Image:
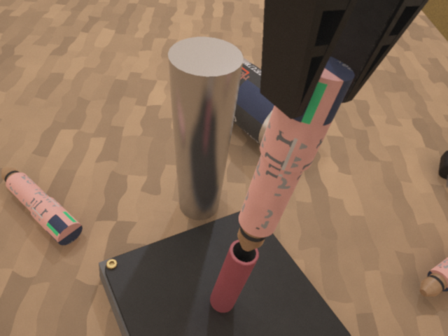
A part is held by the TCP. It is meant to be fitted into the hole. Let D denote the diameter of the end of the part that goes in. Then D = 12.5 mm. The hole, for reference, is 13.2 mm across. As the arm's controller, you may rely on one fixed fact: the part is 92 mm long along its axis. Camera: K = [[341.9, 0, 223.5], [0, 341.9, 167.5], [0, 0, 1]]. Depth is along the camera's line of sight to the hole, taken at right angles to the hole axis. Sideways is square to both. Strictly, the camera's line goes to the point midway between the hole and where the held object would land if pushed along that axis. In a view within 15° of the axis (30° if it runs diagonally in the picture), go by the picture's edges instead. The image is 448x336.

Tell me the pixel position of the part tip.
x=246, y=246

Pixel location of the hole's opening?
x=244, y=251

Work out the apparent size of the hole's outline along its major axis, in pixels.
24 px

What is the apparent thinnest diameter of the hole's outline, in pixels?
20 px

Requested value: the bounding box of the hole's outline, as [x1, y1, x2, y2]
[232, 241, 256, 262]

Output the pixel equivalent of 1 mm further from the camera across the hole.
1.5

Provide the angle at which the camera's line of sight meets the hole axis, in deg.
36°

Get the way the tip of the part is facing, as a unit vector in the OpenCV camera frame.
[-0.21, 0.74, 0.64]

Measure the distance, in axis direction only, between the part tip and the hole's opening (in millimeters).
22 mm

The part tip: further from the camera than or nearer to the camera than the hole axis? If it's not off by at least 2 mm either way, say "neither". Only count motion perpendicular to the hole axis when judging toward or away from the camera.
Nearer

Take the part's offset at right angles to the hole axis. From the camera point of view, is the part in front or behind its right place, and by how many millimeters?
In front, 13 mm

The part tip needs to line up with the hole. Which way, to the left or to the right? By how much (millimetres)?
0 mm

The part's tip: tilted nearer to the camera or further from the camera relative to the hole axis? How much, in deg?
Nearer, 2°

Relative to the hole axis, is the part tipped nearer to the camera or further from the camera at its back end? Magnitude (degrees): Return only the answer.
Further, 2°

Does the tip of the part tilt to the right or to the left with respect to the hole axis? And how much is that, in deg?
Right, 1°
